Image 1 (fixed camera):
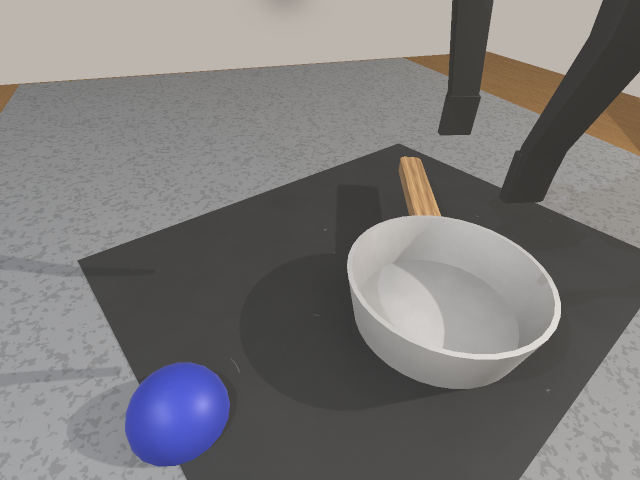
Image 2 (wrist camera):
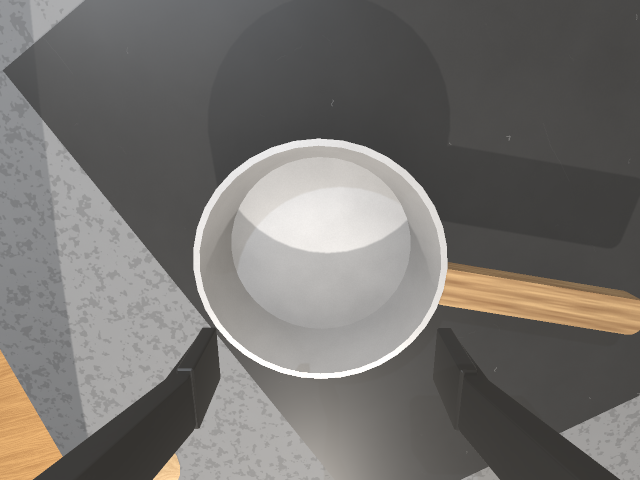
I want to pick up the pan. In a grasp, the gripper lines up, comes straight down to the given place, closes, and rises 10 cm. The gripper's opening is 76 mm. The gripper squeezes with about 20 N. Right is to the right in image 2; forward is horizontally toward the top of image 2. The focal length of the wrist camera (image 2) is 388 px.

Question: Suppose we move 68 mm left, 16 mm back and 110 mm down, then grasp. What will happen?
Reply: It swings in the fingers, since they grip too far from its center of mass.

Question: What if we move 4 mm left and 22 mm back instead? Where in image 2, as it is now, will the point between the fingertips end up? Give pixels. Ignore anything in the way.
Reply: (315, 407)
